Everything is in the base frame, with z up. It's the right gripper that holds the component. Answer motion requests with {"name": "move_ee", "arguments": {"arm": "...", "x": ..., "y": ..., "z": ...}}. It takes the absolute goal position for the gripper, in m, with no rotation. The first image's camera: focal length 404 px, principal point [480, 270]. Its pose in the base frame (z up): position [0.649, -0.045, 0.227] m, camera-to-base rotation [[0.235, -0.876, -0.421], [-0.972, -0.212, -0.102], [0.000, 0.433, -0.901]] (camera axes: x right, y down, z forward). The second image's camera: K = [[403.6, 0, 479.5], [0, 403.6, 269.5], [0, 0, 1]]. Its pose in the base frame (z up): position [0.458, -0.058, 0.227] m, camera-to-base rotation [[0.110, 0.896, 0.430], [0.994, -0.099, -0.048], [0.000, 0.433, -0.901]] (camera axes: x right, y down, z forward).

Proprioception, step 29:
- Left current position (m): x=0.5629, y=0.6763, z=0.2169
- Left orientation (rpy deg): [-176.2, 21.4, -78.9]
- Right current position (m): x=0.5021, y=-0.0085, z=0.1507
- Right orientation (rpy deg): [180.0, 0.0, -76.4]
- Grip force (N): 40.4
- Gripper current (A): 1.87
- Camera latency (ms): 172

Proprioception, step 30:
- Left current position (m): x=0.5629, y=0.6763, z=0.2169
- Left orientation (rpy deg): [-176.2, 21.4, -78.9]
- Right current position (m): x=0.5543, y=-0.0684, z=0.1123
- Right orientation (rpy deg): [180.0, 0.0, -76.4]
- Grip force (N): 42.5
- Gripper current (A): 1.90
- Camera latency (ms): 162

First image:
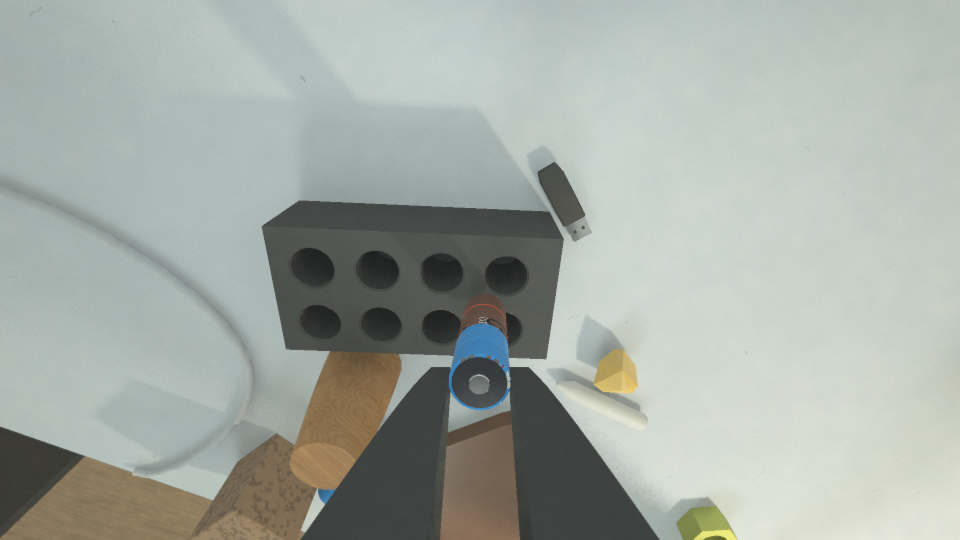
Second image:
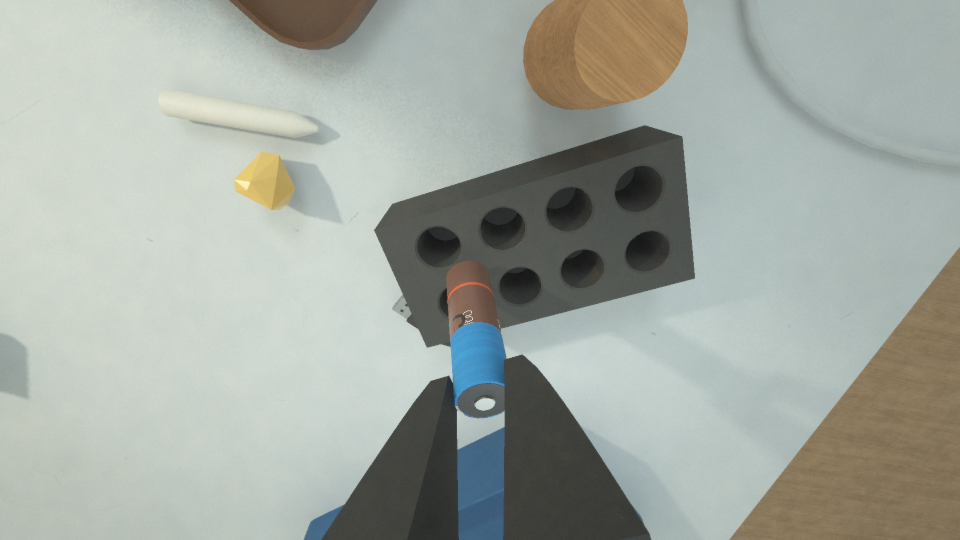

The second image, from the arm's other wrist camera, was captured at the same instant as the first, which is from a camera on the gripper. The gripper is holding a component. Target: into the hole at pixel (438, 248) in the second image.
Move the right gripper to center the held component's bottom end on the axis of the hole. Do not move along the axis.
{"name": "move_ee", "arguments": {"arm": "right", "x": 0.5409, "y": -0.0813, "z": 0.1123}}
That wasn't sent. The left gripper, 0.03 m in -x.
{"name": "move_ee", "arguments": {"arm": "left", "x": 0.5329, "y": 0.6763, "z": 0.2169}}
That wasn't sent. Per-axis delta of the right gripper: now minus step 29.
x=0.0522, y=-0.0599, z=-0.0384
